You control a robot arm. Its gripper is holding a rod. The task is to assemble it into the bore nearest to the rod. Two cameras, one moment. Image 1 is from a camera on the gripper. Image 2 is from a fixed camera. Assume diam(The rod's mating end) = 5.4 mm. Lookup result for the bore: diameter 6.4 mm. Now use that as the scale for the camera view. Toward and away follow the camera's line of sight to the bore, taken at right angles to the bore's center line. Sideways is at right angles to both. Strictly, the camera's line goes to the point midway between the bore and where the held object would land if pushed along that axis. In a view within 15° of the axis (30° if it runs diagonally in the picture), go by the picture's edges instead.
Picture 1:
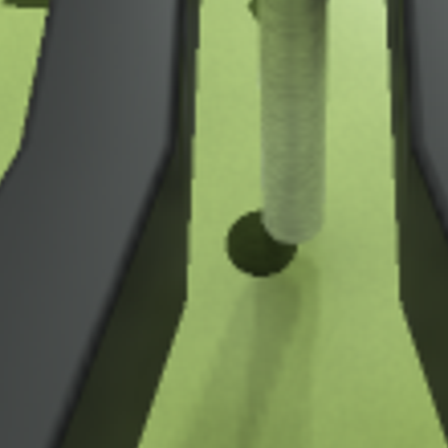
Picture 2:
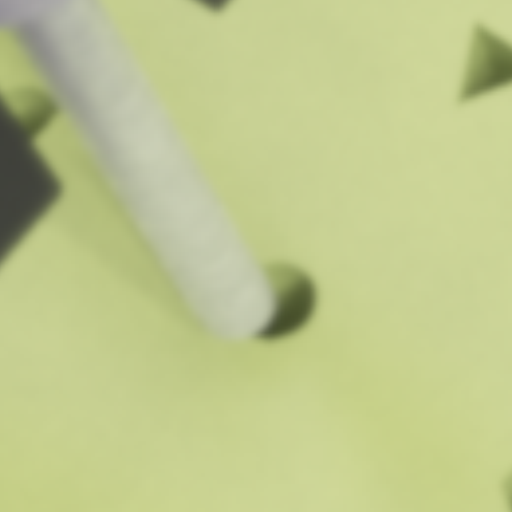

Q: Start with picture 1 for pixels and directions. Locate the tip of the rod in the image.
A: (293, 215)
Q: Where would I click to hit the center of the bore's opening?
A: (262, 242)
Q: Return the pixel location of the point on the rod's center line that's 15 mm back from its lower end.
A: (293, 115)
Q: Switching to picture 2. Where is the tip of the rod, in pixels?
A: (236, 304)
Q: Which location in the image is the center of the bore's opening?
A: (273, 300)
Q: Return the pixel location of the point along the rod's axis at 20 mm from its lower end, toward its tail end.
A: (142, 155)
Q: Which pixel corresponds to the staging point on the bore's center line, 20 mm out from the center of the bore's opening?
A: (191, 149)
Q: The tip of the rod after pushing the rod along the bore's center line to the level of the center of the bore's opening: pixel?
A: (251, 332)
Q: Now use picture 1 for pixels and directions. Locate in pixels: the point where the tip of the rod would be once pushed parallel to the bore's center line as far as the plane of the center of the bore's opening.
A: (294, 239)
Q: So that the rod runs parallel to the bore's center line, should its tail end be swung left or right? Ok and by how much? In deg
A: 1 deg left
